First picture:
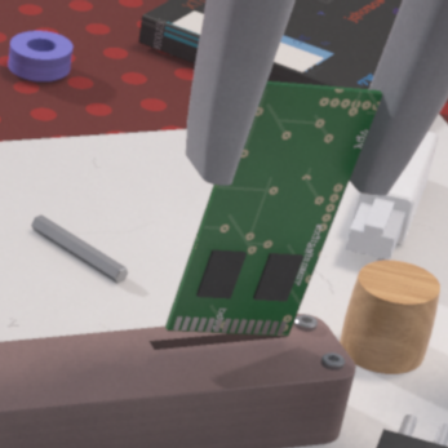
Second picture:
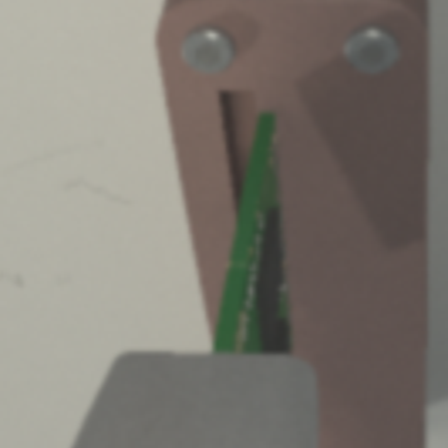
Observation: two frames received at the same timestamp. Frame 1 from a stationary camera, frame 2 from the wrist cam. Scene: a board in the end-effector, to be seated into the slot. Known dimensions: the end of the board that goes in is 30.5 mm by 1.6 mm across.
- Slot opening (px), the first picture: [218, 339]
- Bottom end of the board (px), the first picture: [227, 332]
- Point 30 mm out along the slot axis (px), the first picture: [240, 227]
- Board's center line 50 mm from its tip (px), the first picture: [298, 136]
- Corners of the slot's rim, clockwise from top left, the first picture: [148, 341], [282, 328], [288, 337], [154, 350]
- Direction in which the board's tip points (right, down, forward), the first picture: [-0.17, 0.79, 0.60]
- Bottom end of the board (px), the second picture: [277, 231]
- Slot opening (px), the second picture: [250, 204]
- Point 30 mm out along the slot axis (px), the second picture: [222, 434]
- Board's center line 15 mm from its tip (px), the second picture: [262, 326]
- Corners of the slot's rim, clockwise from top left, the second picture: [217, 90], [254, 90], [279, 299], [248, 299]
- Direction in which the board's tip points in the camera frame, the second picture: [0.00, -0.50, 0.87]
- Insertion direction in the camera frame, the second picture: [-0.01, -0.63, 0.78]
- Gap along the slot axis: 4 mm
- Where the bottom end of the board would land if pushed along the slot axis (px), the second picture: [280, 203]
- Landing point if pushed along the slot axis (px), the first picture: [224, 346]
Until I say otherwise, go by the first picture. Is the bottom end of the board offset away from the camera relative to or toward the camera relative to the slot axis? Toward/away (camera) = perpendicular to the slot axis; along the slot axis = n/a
Toward
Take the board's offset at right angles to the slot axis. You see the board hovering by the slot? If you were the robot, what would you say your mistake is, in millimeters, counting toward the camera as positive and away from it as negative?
+3 mm
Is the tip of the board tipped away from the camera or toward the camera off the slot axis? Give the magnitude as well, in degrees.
Toward, 4 degrees
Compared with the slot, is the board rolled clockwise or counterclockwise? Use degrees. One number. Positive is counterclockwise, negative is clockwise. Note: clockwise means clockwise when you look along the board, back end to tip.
0
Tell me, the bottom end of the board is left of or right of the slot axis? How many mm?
Right, 2 mm
